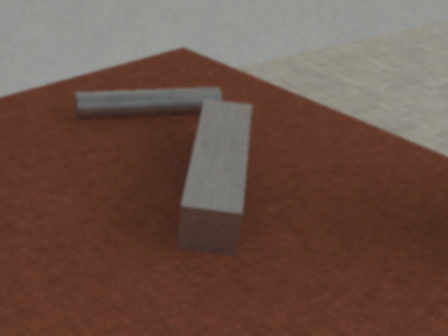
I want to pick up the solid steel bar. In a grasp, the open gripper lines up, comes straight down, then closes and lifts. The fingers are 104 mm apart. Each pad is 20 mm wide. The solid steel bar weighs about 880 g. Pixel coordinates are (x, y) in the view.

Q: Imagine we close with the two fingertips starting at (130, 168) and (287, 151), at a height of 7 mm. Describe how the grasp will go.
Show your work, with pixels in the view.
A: Way in: clear.
The fingers overlap it by 20 mm from their tips.
Width at the pads: 42 mm
Once gripped, the pads press on it about 20° from head-on.
Weight: about 880 g
Center of mass: (218, 168), 25 mm horizontally from the middle of where it's gripped
That's more twist than the pads can resist.
Answer: It swings in the fingers, since they grip too far from its center of mass.
